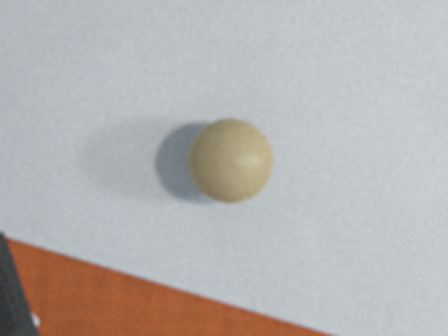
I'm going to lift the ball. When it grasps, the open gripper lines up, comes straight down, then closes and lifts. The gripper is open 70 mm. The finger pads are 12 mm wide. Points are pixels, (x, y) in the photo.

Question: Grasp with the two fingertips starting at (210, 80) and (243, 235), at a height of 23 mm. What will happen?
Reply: It's held firmly, and lifts cleanly.
